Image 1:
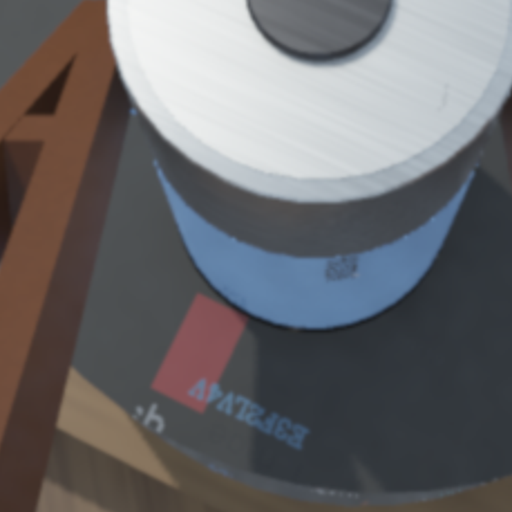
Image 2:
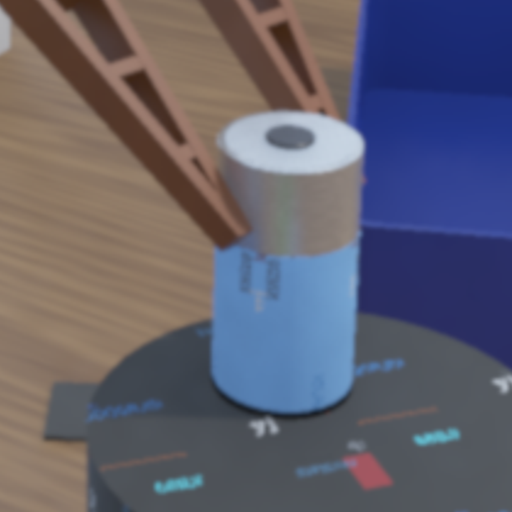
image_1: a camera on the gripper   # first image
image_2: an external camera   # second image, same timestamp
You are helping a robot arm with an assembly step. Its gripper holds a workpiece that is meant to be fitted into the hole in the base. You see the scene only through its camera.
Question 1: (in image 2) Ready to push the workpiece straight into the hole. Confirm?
Yes. It's lined up and straight, so slide it straight in.
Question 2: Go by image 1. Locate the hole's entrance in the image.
[312, 191]
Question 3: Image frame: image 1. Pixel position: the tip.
[313, 187]
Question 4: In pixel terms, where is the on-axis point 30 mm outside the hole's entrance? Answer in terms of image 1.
[314, 119]
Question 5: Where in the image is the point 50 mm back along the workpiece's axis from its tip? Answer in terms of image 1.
[317, 41]
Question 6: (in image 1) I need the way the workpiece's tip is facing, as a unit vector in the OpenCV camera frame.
[0.00, 0.36, 0.93]
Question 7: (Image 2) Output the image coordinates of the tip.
[281, 374]
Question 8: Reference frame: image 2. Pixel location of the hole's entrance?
[281, 380]
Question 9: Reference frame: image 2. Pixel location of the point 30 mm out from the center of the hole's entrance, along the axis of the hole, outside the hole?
[284, 267]
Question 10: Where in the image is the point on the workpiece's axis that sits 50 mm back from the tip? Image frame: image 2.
[288, 183]
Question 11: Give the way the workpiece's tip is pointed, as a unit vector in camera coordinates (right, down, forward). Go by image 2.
[0.01, 0.95, 0.31]
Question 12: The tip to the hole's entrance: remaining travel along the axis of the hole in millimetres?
2 mm
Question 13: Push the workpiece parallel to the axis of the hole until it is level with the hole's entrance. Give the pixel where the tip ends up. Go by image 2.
[281, 380]
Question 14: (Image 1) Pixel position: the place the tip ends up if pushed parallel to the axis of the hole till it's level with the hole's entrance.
[313, 191]
